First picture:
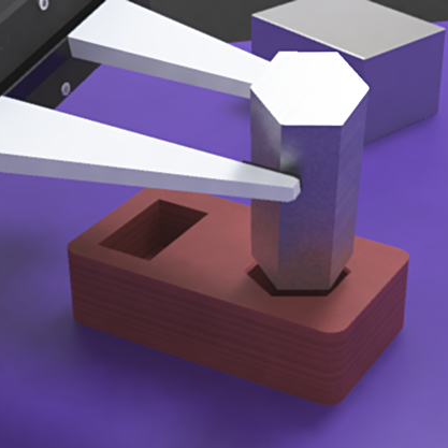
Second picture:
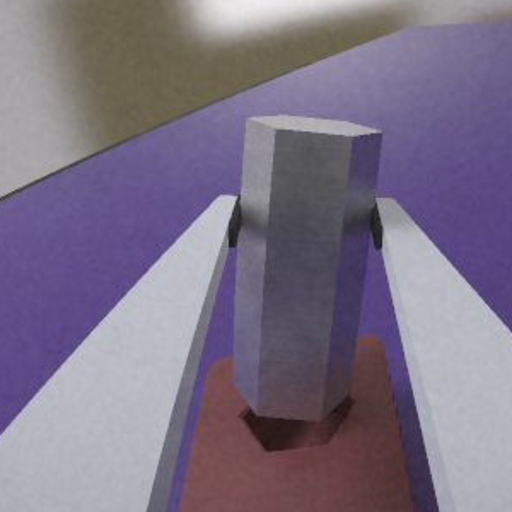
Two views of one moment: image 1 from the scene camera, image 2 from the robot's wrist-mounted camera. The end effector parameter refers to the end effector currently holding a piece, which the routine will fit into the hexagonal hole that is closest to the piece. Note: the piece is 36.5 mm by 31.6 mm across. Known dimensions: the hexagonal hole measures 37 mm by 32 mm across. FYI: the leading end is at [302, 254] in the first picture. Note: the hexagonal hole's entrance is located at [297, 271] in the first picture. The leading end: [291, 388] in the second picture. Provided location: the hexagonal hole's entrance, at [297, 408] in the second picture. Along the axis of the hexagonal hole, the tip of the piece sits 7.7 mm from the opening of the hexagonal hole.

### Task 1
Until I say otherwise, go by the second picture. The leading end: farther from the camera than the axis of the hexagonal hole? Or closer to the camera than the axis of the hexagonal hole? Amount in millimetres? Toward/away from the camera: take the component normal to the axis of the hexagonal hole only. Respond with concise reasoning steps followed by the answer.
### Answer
The second picture: leading end at [291, 388], hexagonal hole at [297, 408]
The first picture: leading end at [302, 254], hexagonal hole at [297, 271]
Let g be the gap along the axis, d the offset away from the second picture's camera, and s the offset to the right in the second picture
s ≈ 0.4 mm
In the second picture it looks 6.6 mm out along the axis: 0.72 g + 0.69 d = 6.6
In the first picture it looks 1.4 mm across the axis (right is positive): 0.98 d - 0.21 s = 1.4
Solving: g = 7.7 mm, d = 1.5 mm
Answer: 1.5 mm farther
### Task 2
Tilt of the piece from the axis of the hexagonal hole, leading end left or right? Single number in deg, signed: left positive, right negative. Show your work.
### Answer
Leading end at [291, 388]
50 mm back along its center line: [303, 238]
If it were straight, that would be at [244, 253]
The difference has a component of 62.2 px right
At about 3.68 px/mm, that's 62.2 / 3.68 = 16.9 mm
Its upper end leans asin(16.9 / 50) = 20° that way, so its leading end points left
Answer: 20
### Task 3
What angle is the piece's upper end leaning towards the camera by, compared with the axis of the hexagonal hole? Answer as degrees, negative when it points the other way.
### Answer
-5
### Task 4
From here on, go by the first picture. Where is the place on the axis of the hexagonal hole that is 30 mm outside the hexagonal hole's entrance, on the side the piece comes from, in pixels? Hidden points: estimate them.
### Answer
[299, 198]
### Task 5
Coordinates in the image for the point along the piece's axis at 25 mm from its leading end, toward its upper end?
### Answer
[304, 208]
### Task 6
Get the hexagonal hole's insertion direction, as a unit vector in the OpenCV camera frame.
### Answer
[-0.05, 0.84, 0.55]
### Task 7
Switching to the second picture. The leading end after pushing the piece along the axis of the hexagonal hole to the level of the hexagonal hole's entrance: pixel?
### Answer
[297, 405]
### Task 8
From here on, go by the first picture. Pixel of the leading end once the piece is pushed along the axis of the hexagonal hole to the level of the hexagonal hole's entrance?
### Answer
[301, 272]
